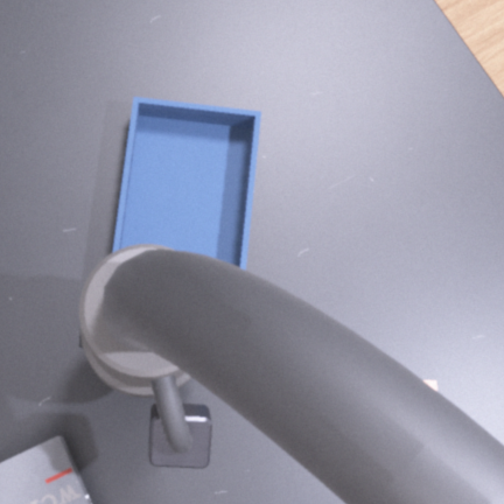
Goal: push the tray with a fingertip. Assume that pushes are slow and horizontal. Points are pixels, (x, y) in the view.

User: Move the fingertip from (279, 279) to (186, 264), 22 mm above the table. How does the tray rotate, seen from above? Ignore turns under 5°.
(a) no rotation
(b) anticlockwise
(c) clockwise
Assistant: c
